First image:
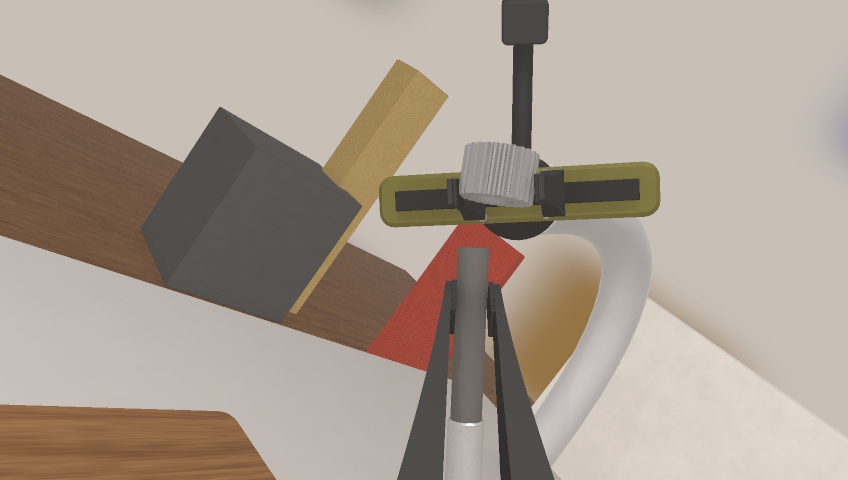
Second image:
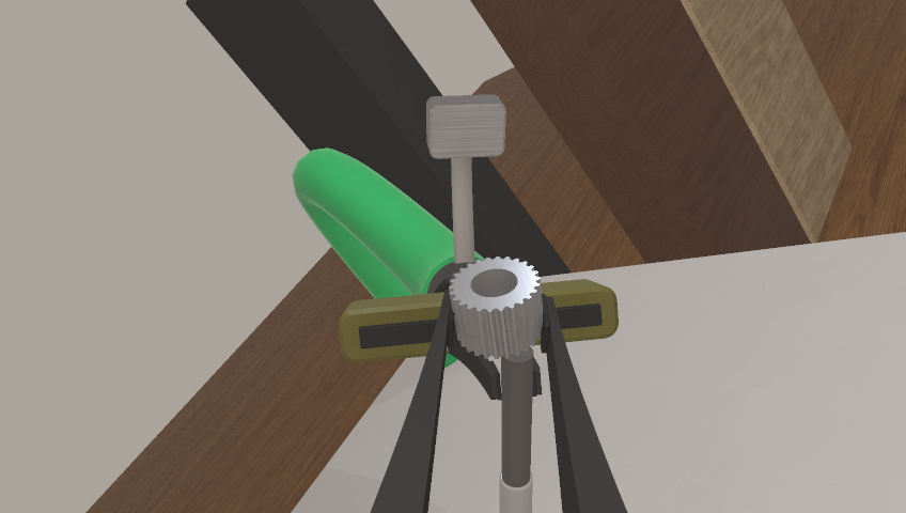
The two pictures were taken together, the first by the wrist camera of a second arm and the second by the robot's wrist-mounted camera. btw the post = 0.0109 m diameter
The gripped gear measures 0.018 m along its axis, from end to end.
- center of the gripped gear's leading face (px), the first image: (494, 200)
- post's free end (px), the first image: (473, 247)
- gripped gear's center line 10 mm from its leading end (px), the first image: (498, 173)
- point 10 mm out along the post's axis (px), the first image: (474, 218)
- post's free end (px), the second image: (517, 352)
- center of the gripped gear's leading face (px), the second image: (500, 328)
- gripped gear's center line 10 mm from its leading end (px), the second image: (496, 303)
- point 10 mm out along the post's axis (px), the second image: (517, 327)
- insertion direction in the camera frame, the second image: [0.04, 0.87, 0.49]
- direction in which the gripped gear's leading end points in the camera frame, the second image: [0.14, 0.82, 0.55]
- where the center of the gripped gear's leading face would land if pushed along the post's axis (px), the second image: (500, 372)
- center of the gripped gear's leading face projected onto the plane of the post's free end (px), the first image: (492, 248)
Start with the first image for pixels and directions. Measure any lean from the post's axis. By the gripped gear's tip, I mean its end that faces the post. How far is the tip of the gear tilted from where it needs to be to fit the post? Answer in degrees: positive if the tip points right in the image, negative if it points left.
-6°
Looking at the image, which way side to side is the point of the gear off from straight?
Left
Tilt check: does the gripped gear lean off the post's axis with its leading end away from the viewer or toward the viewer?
toward
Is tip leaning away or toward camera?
toward
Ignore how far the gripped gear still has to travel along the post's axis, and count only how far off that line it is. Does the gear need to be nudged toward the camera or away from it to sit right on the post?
Toward it
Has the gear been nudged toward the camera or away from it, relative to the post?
Away from it
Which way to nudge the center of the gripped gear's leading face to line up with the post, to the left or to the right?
left
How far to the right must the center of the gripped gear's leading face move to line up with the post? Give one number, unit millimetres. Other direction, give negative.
-7
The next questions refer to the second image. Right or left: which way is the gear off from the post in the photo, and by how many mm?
Left, 6 mm
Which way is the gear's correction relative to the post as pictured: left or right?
Right
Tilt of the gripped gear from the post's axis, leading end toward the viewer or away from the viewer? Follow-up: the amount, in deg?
away, 5 degrees
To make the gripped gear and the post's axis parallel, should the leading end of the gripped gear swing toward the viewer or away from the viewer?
toward
